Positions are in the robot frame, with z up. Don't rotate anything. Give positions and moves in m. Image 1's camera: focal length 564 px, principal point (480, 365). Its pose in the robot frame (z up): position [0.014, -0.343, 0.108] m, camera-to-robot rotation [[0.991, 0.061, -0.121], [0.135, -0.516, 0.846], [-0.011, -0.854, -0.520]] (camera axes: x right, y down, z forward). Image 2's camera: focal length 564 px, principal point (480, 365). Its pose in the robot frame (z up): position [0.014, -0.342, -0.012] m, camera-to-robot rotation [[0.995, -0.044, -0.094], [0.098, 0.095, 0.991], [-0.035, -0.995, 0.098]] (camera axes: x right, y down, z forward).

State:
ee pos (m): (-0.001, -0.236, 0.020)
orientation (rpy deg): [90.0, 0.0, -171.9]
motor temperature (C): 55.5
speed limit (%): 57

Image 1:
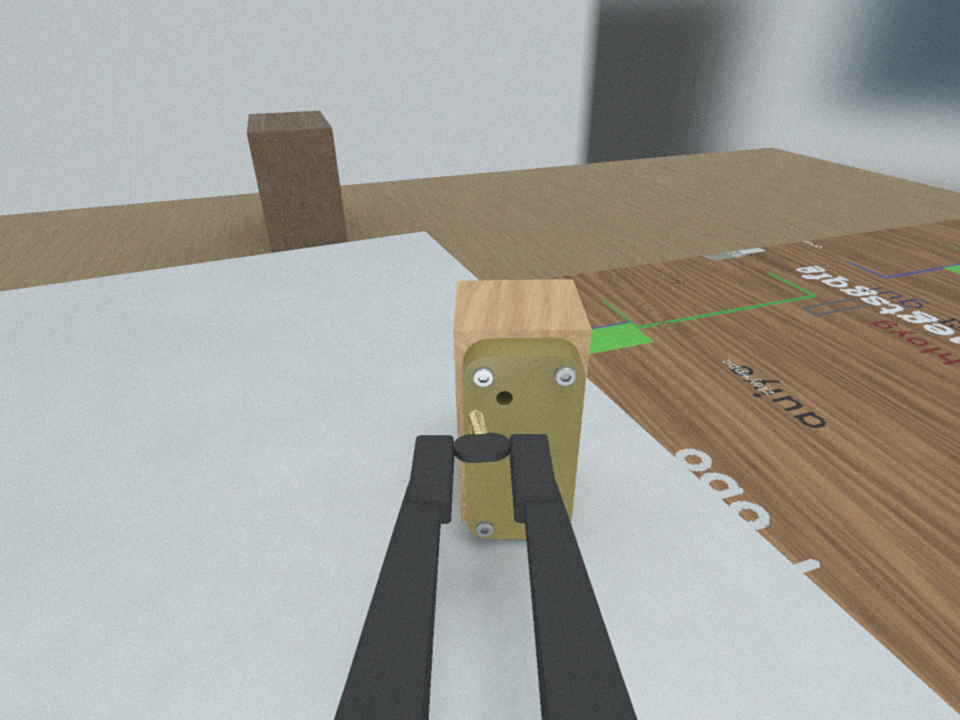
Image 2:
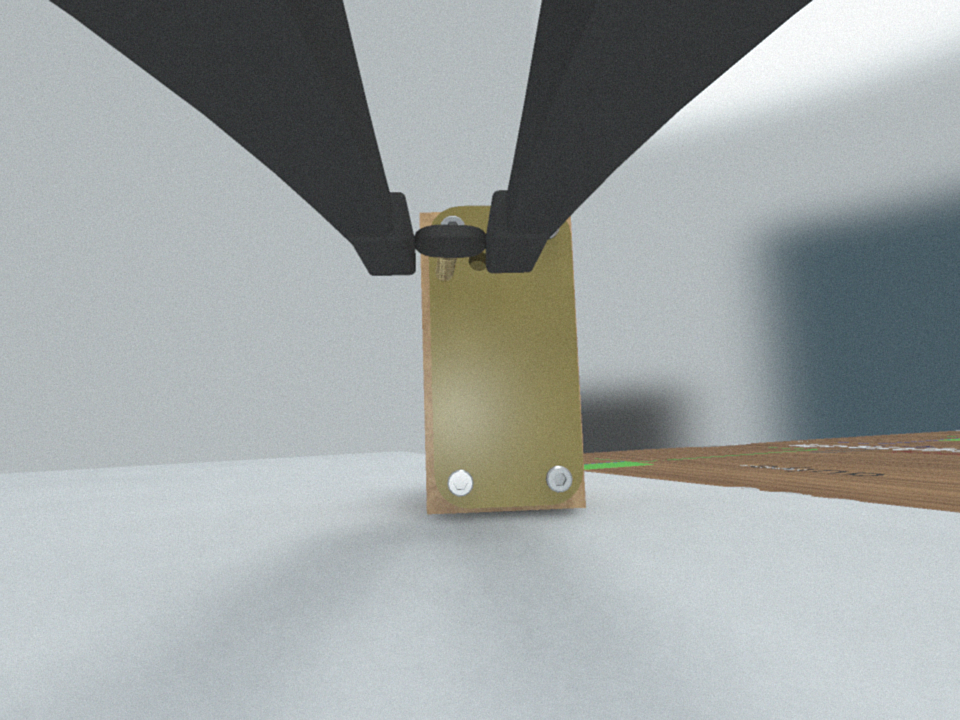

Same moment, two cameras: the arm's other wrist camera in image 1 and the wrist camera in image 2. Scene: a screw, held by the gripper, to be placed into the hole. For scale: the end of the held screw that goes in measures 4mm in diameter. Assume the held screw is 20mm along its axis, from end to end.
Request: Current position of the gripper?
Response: (-0.001, -0.236, 0.020)

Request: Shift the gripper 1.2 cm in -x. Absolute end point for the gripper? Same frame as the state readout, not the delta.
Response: (-0.013, -0.236, 0.020)

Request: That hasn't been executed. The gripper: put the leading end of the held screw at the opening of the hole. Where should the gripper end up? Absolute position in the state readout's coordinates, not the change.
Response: (0.006, -0.232, 0.023)
